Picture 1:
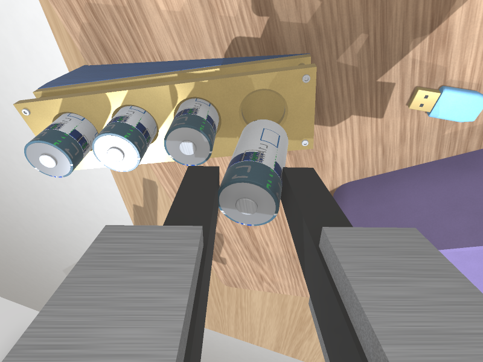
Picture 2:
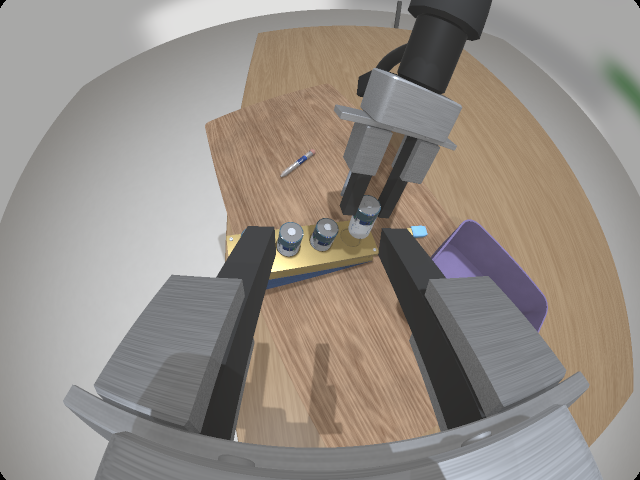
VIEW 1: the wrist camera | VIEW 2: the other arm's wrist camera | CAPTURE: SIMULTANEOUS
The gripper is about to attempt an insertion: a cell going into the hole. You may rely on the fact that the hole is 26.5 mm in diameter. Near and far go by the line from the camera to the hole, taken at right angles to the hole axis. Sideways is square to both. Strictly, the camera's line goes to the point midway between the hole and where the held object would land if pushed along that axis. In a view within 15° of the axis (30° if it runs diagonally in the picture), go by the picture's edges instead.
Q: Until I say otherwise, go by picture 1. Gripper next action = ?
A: Tilt the cell's back end 10 degrees right, pivoting on its tip. Shift the cell 4 mm to the near side. Then slide it straight in.
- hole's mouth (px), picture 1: (263, 112)
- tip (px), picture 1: (264, 140)
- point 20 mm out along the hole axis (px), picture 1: (264, 129)
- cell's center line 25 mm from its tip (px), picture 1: (256, 168)
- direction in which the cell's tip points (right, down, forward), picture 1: [0.20, -0.63, 0.75]
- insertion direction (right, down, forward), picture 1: [0.04, -0.64, 0.77]
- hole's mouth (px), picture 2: (351, 236)
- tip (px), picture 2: (359, 229)
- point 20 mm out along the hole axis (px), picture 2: (356, 228)
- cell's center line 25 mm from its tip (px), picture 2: (363, 218)
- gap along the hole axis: 25 mm
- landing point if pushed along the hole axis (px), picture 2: (352, 239)
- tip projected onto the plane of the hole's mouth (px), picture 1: (263, 119)
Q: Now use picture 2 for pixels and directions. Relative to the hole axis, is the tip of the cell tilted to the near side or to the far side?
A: far side
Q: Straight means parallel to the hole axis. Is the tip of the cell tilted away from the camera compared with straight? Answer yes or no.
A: yes
